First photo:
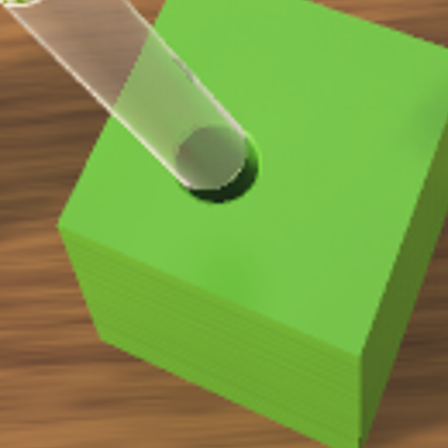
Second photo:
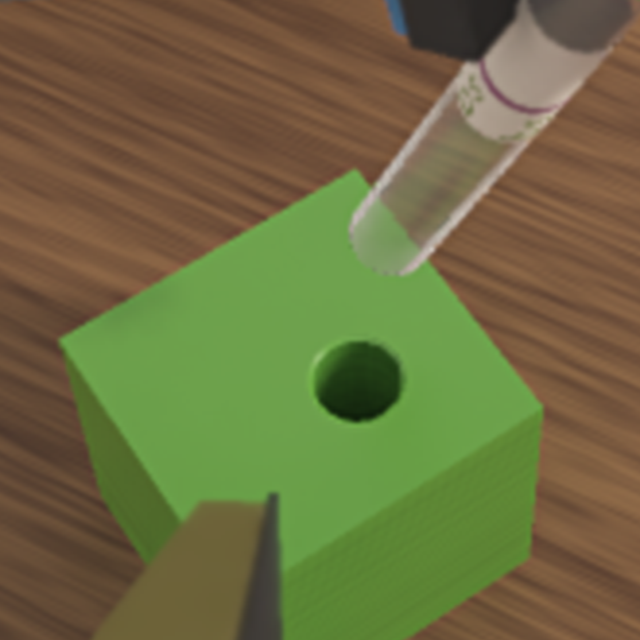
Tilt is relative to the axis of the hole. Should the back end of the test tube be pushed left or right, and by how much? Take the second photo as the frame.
Left, 15°
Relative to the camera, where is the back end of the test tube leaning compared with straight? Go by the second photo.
Toward the camera
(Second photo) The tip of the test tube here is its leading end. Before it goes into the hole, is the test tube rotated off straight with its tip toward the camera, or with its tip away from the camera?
It's rotated with its tip away from the camera.
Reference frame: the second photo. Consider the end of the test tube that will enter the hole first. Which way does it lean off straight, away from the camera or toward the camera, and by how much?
Away from the camera, 12°
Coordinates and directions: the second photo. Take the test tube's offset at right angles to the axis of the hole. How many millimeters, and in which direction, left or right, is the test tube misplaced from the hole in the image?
4 mm, right
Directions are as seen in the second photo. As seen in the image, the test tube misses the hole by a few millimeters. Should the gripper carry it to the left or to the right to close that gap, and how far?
To the left, 4 mm
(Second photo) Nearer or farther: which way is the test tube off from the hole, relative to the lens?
Farther
